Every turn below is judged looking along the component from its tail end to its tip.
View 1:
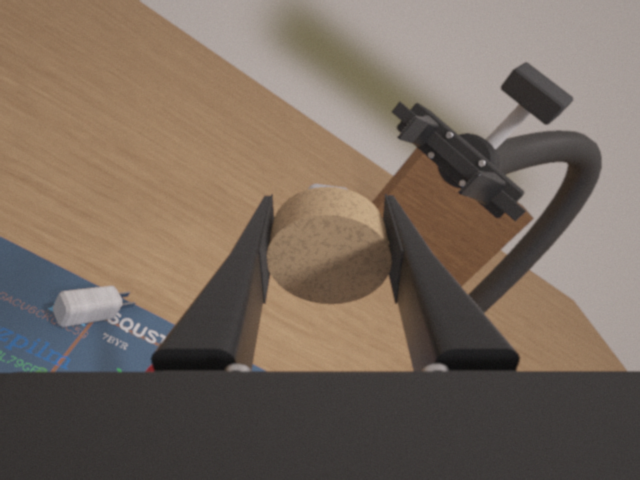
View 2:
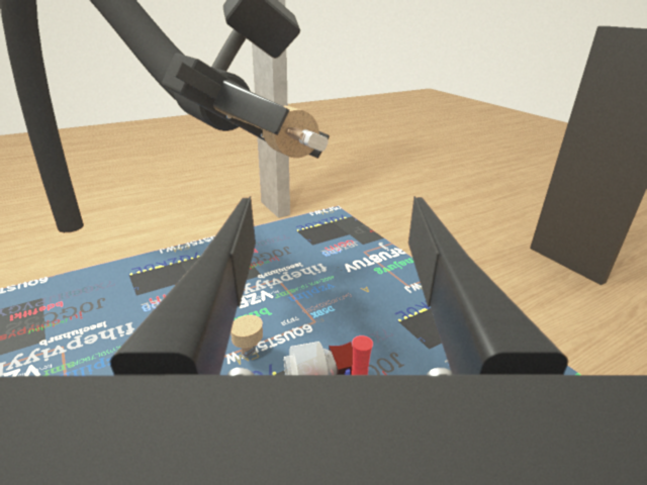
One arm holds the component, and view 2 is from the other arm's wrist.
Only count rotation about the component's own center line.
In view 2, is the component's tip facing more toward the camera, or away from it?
Toward
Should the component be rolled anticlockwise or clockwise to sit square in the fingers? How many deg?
7.8 deg anticlockwise
